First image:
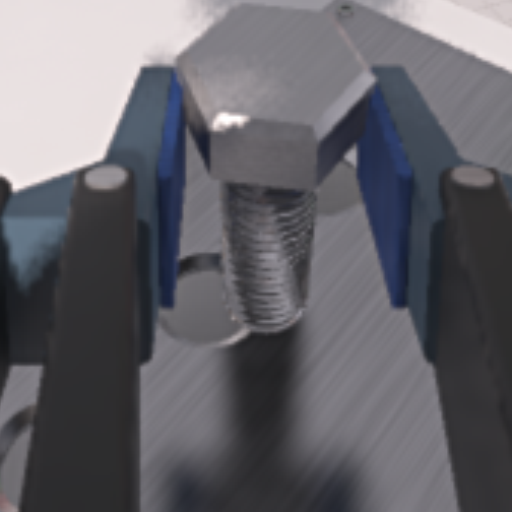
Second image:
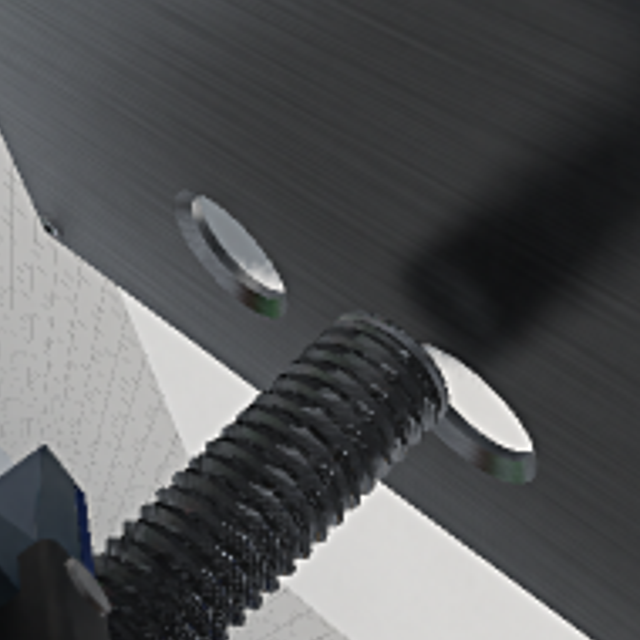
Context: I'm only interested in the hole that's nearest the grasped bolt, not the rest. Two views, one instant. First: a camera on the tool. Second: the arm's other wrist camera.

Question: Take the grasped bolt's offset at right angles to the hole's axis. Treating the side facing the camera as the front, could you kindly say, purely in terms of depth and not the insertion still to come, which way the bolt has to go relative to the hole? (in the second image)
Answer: Toward the back

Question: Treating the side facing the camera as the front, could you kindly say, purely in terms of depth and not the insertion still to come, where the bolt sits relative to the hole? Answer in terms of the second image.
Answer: In front of it

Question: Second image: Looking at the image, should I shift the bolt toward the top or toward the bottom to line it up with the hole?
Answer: Shift it toward the bottom of the image.

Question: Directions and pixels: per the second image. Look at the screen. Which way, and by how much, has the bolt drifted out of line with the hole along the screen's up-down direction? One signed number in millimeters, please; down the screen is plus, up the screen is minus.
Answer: -9 mm

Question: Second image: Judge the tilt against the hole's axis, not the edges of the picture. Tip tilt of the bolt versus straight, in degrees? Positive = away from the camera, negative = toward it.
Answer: +6°

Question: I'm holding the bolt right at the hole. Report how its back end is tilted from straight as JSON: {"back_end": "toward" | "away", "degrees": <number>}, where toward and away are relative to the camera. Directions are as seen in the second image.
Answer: {"back_end": "toward", "degrees": 6}

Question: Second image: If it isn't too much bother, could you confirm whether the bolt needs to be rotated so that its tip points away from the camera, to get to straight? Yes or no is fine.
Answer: No

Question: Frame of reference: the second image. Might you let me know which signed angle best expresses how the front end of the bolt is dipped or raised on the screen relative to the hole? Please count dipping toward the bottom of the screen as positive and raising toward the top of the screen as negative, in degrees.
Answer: -3°

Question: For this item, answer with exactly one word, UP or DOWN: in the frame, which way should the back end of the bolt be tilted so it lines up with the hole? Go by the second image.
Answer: UP

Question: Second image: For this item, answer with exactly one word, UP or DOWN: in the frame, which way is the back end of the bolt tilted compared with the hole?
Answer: DOWN
